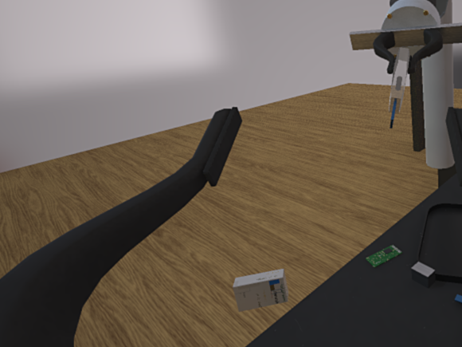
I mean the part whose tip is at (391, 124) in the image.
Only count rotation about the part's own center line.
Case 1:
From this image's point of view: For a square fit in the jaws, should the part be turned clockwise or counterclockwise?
Counterclockwise
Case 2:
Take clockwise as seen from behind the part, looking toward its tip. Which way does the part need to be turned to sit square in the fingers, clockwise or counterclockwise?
Clockwise
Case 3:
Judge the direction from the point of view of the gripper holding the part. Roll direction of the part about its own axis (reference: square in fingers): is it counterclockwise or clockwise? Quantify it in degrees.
Counterclockwise, 14°
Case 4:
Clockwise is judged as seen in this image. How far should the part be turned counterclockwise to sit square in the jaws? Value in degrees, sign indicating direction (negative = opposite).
14
